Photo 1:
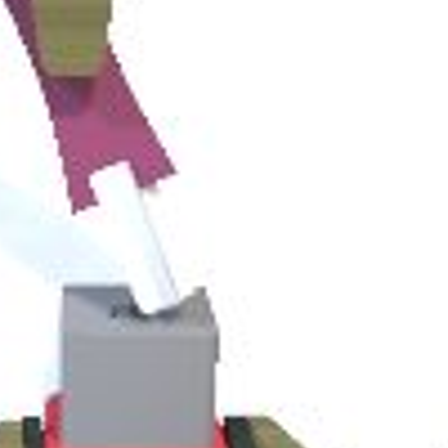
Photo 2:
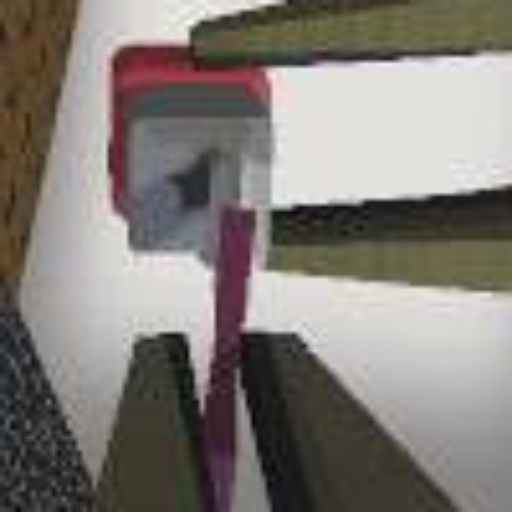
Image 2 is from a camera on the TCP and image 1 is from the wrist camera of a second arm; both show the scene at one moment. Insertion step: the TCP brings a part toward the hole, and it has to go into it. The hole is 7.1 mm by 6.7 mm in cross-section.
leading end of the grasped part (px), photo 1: [166, 303]
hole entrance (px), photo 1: [137, 308]
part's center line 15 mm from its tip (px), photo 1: [112, 160]
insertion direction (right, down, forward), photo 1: [0.00, 0.99, 0.15]
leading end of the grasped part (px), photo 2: [242, 170]
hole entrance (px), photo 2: [201, 187]
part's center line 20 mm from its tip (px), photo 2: [230, 312]
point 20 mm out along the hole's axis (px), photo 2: [220, 263]
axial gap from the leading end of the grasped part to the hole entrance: 2.0 mm
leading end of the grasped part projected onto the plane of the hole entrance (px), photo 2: [239, 163]
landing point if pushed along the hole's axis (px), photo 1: [166, 322]
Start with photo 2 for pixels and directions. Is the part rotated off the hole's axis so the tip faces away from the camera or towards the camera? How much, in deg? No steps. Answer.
18 deg towards
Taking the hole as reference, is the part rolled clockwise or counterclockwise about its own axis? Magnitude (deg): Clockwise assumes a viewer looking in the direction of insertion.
0 deg
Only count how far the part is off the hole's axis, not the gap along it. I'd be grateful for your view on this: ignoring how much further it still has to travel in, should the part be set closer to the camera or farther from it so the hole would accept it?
farther
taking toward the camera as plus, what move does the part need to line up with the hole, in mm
-1.2 mm
